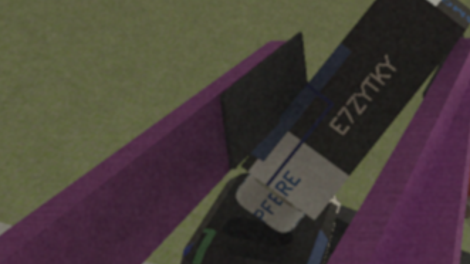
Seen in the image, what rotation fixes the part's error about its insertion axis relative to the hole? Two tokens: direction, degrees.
anticlockwise 8
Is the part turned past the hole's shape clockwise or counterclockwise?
clockwise
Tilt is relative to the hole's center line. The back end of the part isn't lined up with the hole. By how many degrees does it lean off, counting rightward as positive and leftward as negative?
+21°
